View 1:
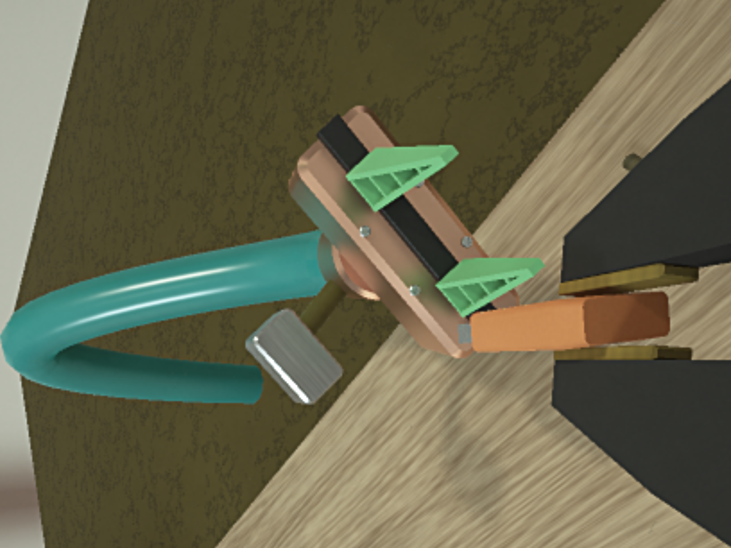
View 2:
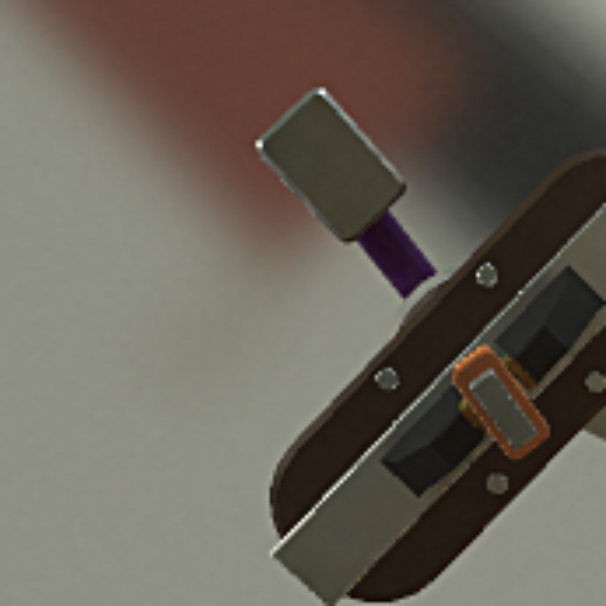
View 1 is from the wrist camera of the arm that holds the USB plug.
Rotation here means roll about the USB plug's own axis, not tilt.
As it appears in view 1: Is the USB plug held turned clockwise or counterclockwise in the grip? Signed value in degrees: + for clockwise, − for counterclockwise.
-10
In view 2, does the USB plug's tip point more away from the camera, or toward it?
Toward
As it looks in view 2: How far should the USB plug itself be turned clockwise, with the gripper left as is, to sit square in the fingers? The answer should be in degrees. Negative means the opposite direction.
-10
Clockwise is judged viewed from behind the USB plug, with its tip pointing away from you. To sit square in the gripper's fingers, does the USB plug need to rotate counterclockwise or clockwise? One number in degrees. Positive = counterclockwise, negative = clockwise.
-10
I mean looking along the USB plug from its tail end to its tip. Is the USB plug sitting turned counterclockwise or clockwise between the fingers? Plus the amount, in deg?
10° counterclockwise
